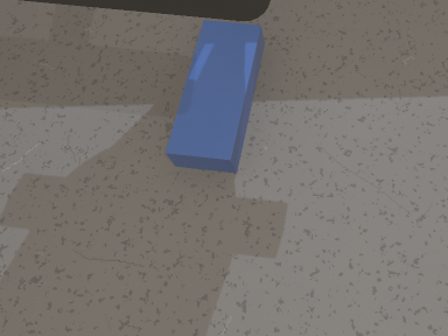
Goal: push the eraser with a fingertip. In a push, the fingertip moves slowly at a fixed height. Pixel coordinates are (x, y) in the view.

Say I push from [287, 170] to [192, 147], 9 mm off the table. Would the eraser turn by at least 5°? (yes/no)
yes
